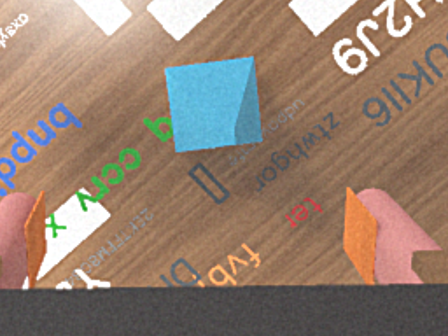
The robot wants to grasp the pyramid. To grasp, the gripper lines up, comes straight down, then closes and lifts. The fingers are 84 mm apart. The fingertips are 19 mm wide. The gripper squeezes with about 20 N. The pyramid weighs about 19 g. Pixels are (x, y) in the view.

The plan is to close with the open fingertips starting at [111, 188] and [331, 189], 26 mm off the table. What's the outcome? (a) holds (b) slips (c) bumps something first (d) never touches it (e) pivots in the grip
d
